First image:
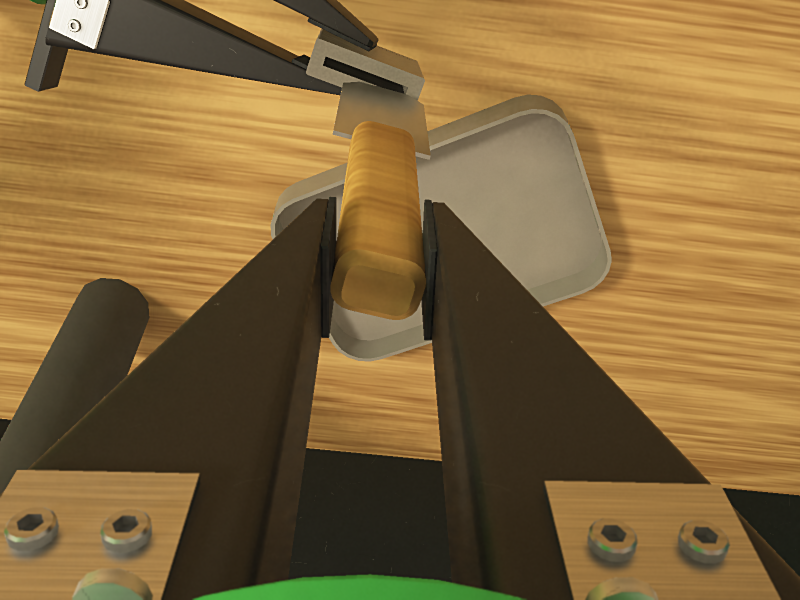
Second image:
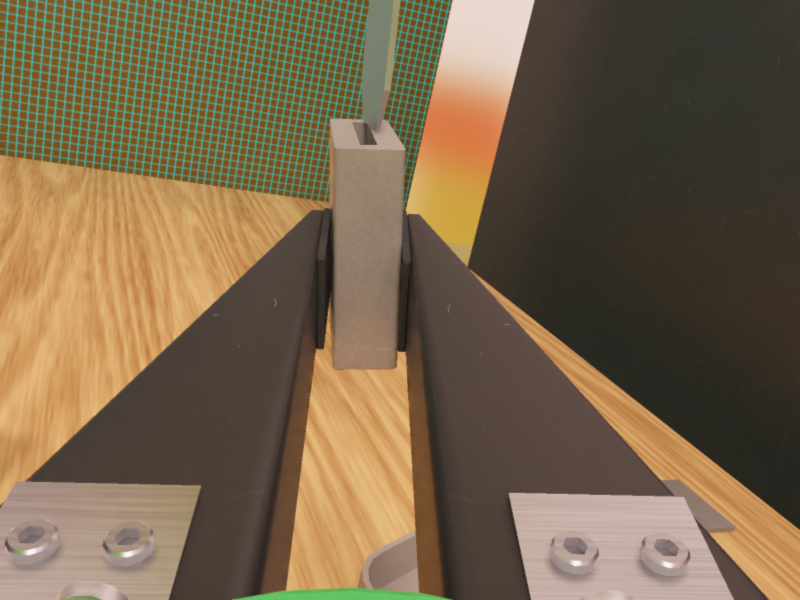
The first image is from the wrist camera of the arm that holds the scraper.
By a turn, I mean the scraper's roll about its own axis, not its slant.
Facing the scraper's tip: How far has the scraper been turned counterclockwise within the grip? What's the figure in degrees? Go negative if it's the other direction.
13
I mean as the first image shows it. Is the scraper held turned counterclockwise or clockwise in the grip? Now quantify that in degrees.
clockwise, 13 degrees
